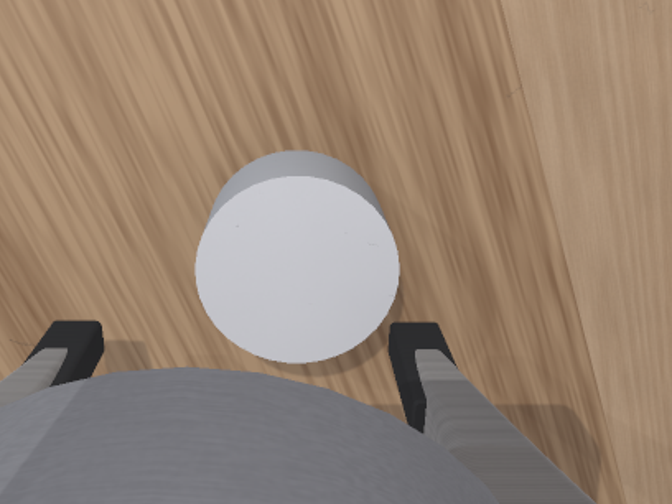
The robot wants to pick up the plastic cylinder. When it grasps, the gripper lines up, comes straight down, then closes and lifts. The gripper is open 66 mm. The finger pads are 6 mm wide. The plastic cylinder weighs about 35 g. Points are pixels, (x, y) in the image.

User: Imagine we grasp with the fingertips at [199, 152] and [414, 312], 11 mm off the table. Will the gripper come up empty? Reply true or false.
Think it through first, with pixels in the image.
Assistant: Way in: clear.
The fingers overlap it by 13 mm from their tips.
Width at the pads: 44 mm
Once gripped, the pads press on it about 5° from head-on.
Weight: about 35 g
Center of mass: [296, 254], 6 mm horizontally from the middle of where it's gripped
The pads can hold that.
Answer: false
